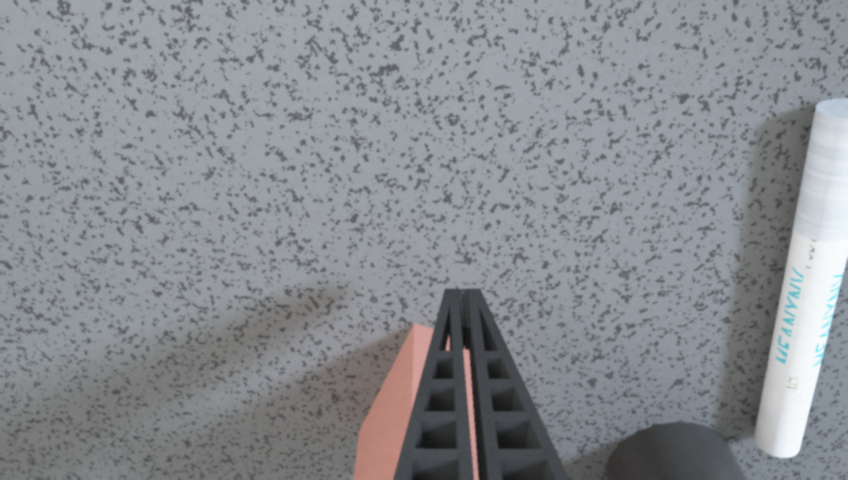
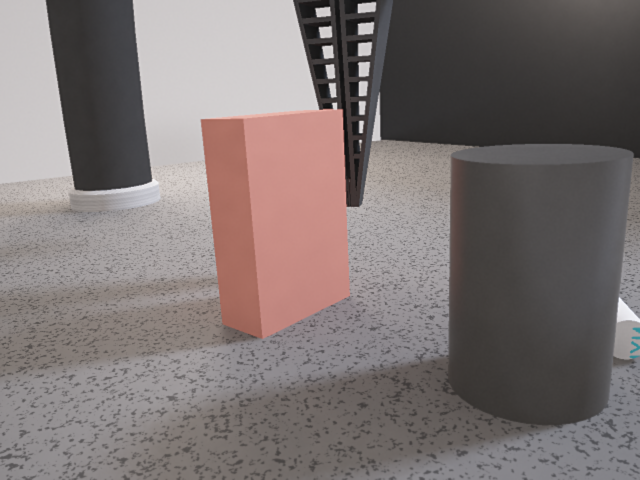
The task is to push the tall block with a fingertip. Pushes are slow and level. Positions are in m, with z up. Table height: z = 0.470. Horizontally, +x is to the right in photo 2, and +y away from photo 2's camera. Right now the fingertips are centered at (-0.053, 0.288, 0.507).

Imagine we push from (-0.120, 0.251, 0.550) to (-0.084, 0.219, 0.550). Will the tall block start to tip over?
Yes
